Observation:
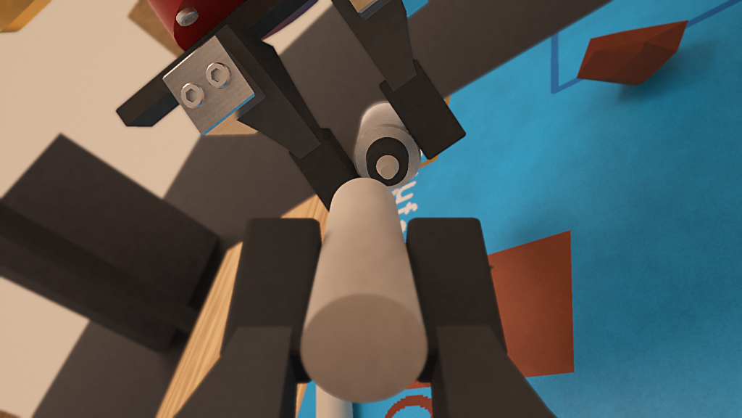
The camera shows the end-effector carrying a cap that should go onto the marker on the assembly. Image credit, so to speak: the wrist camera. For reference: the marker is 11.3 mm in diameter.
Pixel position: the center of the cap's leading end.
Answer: (363, 209)

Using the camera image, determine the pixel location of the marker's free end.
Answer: (387, 172)

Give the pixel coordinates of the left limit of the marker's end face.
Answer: (380, 172)

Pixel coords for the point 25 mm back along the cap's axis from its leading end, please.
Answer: (363, 257)

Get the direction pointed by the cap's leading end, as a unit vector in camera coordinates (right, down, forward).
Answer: [-0.01, -0.30, 0.95]

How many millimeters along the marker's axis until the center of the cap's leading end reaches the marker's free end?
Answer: Hard to tell from nearly end-on: probably 9 to 22 mm. A side view would help.

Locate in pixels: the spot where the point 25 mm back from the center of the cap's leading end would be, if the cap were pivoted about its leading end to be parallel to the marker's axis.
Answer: (358, 260)

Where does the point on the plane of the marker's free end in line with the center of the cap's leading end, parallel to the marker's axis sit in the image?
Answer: (366, 187)

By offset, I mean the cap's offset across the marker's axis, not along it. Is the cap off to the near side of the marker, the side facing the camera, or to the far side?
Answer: far

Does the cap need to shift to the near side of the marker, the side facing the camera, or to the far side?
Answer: near

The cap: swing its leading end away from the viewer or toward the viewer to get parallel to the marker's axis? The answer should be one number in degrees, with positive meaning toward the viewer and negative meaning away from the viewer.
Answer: 1

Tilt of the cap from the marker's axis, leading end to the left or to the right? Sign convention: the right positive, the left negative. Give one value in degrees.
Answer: -2

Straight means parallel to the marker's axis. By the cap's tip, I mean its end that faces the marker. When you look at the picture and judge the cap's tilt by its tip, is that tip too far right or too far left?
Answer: The tip is too far left.
